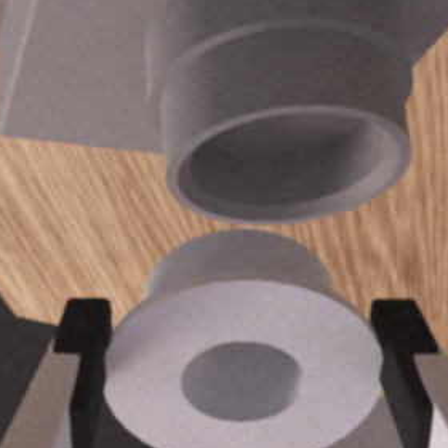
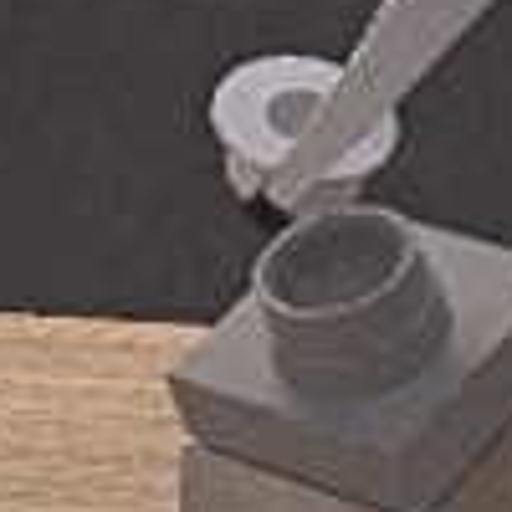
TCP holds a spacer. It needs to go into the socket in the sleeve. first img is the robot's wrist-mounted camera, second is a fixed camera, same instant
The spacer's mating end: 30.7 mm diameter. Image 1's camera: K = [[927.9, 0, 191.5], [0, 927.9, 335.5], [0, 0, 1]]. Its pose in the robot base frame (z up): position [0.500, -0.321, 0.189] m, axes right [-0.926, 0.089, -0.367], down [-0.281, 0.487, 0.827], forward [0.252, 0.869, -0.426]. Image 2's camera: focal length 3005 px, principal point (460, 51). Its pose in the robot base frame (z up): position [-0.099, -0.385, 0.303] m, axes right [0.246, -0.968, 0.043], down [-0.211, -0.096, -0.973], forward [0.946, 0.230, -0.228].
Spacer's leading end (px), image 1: (239, 302)
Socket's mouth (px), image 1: (287, 172)
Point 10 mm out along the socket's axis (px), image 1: (293, 230)
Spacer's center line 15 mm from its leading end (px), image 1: (241, 373)
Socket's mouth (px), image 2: (334, 260)
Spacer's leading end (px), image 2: (293, 173)
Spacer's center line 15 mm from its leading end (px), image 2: (304, 123)
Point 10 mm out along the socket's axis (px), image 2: (322, 226)
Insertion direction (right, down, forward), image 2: [0.25, 0.80, 0.54]
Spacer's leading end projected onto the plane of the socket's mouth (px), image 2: (316, 235)
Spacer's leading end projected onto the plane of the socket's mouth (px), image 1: (230, 199)
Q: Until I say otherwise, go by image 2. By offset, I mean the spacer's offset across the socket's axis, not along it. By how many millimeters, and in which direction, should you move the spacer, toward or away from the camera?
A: 11.8 mm toward the camera
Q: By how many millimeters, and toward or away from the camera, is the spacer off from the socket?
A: 11.8 mm away from the camera.
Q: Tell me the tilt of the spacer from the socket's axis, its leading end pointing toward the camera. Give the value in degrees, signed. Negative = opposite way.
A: -11
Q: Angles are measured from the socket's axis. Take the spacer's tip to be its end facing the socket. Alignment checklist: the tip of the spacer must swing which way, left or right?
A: right
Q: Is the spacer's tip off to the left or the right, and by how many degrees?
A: The left, 23°
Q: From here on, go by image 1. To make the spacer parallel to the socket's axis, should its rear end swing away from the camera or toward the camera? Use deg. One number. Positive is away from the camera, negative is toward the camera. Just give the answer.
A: 26
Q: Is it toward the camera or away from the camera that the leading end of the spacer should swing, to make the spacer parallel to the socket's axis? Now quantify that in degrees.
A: Toward, 26°
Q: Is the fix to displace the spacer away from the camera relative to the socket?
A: No
